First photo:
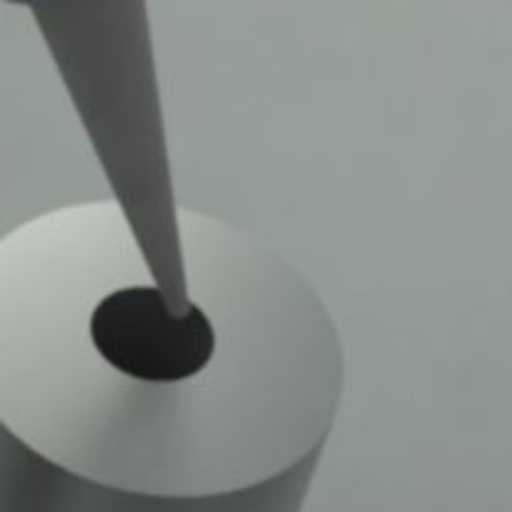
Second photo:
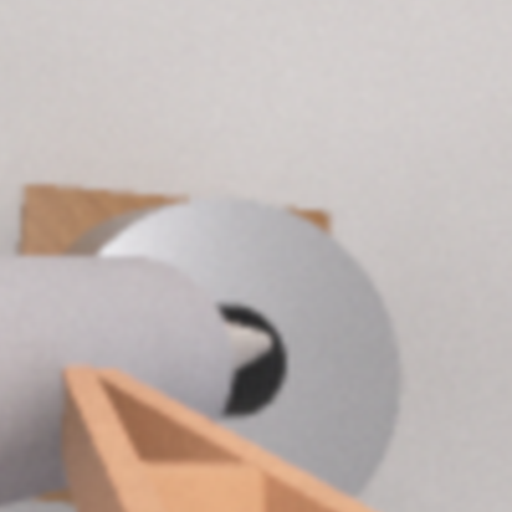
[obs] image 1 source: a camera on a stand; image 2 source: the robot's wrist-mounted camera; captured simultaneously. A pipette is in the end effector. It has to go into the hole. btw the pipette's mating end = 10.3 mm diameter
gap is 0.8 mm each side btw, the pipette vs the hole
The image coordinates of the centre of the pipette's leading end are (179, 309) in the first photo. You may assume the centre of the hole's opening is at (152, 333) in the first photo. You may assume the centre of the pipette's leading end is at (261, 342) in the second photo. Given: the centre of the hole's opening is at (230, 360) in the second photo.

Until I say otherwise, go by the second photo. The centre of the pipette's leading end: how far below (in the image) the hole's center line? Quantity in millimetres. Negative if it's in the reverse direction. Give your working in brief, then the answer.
Tip at (261, 342), hole at (230, 360)
Gap along the axis ≈ 0.5 mm
Pushed straight in, it lands at (261, 342)
Its miss has a component of 18.7 px toward the top of the picture
Scale that way ≈ 9.7 px/mm
Offset = 18.7 / 9.7 = 1.9 mm
Answer: -1.9
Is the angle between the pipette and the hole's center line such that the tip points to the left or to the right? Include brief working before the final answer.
Tip at (261, 342)
50 mm back along its center line: (138, 358)
If it were straight, that would be at (349, 360)
The difference has a component of 205.6 px to the left
At about 11.4 px/mm, that's 205.6 / 11.4 = 18.0 mm
Its rear end leans asin(18.0 / 50) = 21° that way, so its tip points to the right
Answer: Right
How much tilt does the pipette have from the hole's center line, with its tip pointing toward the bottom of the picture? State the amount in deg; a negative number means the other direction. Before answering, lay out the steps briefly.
Tip at (261, 342)
50 mm back along its center line: (138, 358)
If it were straight, that would be at (349, 360)
The difference has a component of 0.3 px toward the top of the picture
At about 11.72 px/mm, that's 0.3 / 11.72 = 0.0 mm
Its rear end leans asin(0.0 / 50) = 0° that way
Answer: 0
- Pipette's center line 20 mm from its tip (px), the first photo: (140, 177)
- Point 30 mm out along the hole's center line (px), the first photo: (213, 97)
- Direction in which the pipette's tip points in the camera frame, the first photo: [0.13, 0.48, 0.87]
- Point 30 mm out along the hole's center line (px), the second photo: (275, 373)
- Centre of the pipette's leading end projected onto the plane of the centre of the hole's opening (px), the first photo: (178, 313)
